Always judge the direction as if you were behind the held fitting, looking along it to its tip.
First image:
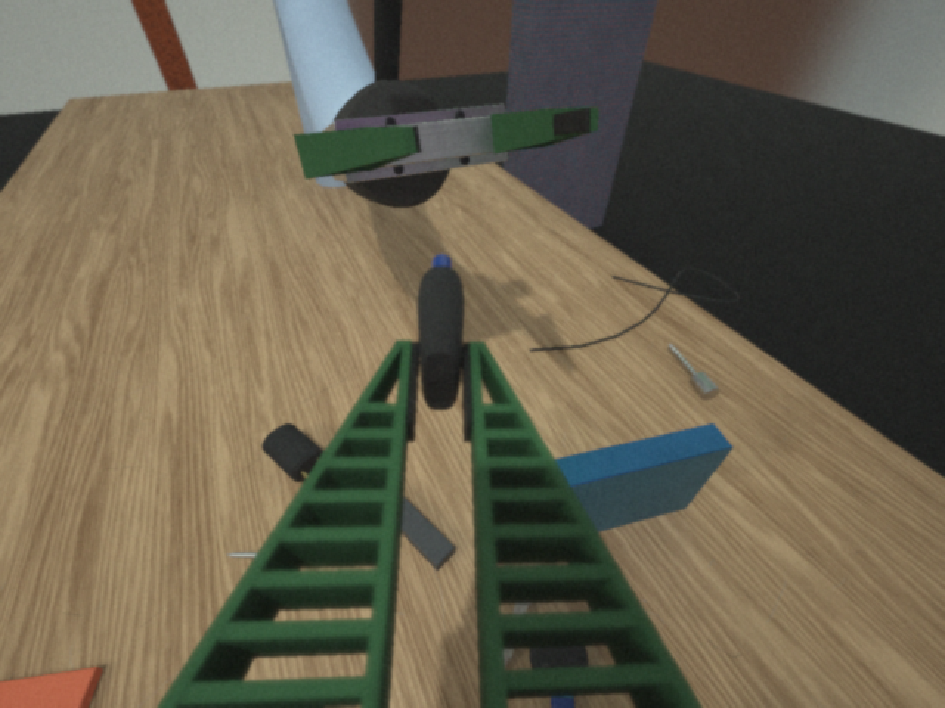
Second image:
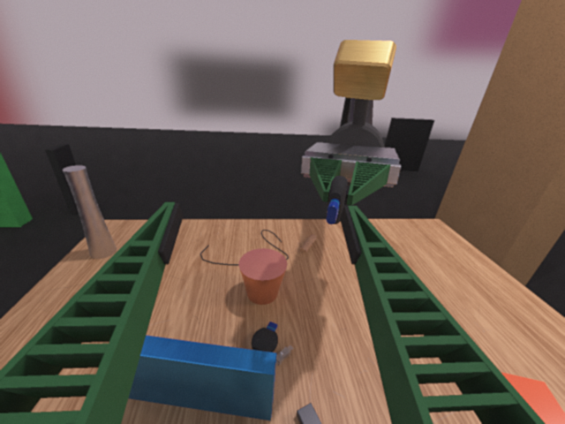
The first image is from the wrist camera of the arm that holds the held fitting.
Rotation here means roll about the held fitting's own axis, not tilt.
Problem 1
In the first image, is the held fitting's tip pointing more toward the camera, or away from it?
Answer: Away
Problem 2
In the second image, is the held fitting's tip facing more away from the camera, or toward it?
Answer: Toward
